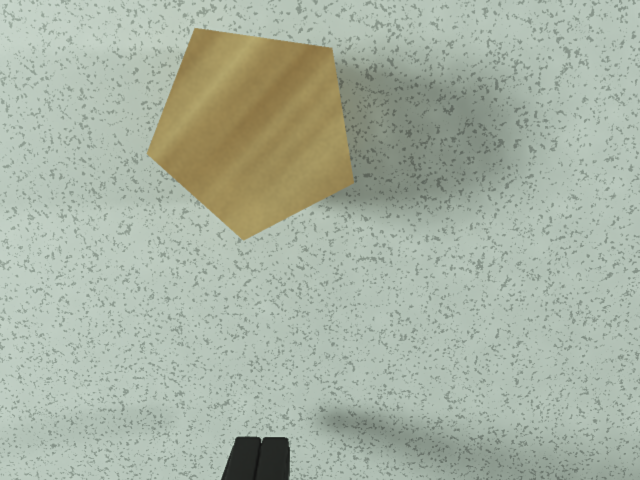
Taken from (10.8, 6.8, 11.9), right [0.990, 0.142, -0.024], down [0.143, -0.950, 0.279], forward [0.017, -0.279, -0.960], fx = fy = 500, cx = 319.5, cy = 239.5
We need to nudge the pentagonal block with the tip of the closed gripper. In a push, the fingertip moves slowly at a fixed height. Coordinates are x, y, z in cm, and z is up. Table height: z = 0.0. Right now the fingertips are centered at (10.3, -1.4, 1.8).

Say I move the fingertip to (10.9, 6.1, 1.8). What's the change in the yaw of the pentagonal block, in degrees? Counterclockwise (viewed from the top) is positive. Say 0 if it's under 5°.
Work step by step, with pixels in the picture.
The push goes from (262, 447) to (333, 136).
In the picture, it goes mostly up.
The center of mass is at (268, 127).
The push's line passes right of the center of mass.
Pushing up, right of the center of mass, turns it counterclockwise.
Answer: 26

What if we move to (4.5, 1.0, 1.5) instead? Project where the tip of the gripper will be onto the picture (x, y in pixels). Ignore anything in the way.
(27, 315)

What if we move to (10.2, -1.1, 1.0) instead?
(263, 414)
